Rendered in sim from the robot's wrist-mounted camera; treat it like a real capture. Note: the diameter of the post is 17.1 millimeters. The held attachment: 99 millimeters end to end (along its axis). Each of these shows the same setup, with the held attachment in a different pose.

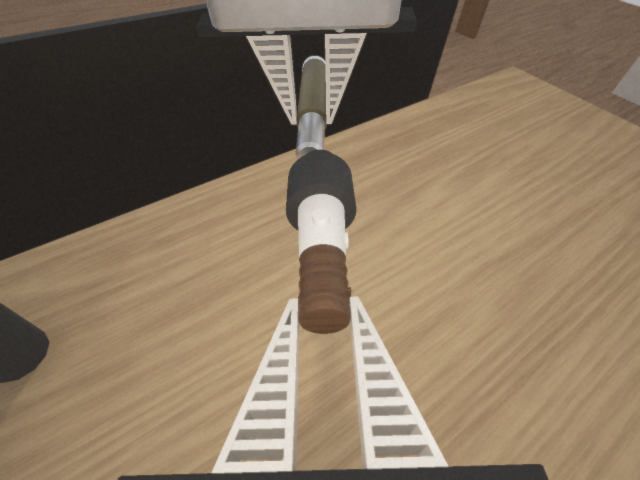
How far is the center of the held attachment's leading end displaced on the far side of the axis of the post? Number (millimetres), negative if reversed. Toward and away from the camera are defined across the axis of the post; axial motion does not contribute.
-0.3
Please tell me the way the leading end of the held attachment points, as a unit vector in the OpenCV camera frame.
[-0.02, -0.73, 0.68]

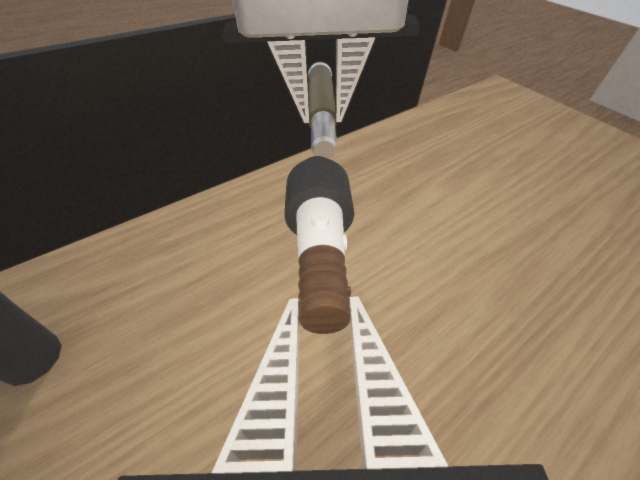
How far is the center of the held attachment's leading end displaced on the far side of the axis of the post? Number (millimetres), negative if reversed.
-2.4
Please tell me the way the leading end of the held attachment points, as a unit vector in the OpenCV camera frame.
[-0.04, -0.69, 0.72]

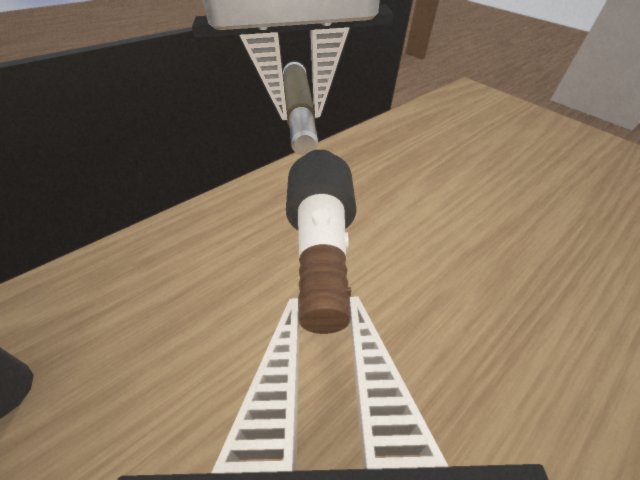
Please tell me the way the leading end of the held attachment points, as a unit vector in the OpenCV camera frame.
[-0.02, -0.73, 0.68]

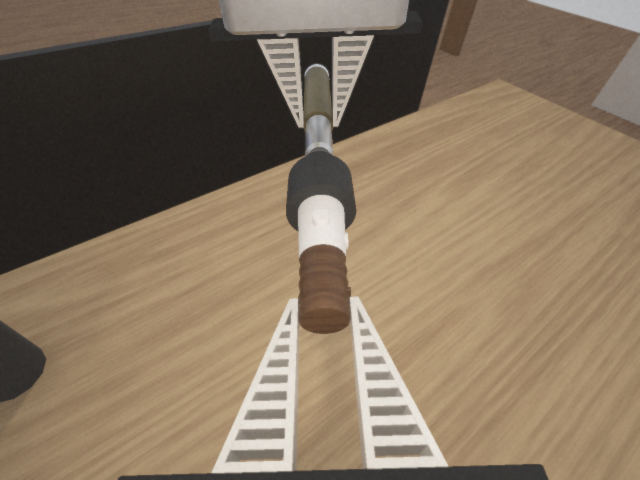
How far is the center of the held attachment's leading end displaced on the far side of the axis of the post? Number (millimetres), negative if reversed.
0.1
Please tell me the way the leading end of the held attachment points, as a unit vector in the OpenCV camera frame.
[-0.02, -0.72, 0.69]
